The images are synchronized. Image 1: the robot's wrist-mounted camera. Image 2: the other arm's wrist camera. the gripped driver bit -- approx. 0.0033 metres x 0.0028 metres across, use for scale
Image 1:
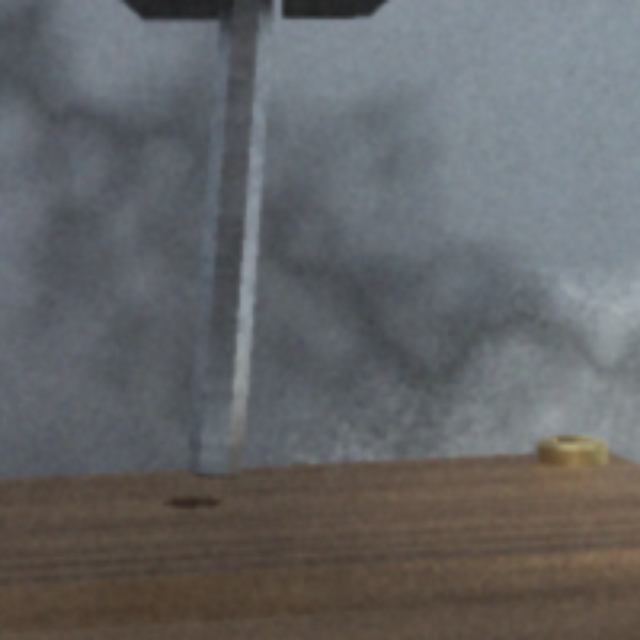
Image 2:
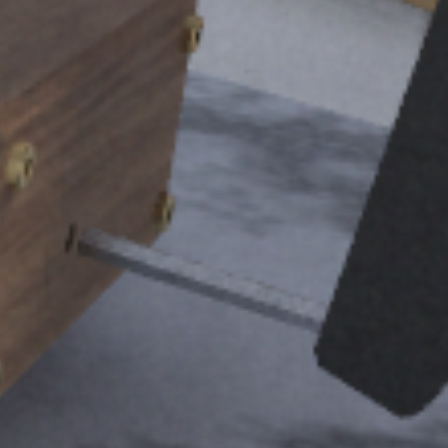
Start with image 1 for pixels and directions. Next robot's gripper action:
Swing the gripped driver bit's rear end 5° to the left and 5° nearer to the camera, pivoting on its tip. Turn it 11° anticlockwise, as seen from its rear end. Move the gripped driver bit 1.3 mm to the left. Then slide it straight in.
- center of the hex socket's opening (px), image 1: (192, 502)
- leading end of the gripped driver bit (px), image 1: (213, 476)
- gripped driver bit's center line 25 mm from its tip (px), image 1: (243, 57)
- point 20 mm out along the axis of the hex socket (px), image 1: (188, 162)
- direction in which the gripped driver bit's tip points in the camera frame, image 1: [-0.07, 0.99, -0.13]
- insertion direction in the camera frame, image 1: [0.01, 1.00, -0.05]
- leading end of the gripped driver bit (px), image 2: (82, 240)
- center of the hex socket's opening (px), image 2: (71, 237)
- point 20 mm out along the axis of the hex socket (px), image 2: (256, 278)
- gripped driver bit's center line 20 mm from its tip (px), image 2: (261, 298)
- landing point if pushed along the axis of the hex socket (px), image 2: (68, 236)
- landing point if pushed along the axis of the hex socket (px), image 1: (214, 502)
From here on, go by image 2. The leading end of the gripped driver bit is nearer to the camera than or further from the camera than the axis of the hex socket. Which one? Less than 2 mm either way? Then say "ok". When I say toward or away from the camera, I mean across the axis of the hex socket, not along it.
ok
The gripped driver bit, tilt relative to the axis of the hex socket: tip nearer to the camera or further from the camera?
further
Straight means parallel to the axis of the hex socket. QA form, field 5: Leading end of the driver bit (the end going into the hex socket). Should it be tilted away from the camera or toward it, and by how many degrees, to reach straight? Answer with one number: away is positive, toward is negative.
-4°
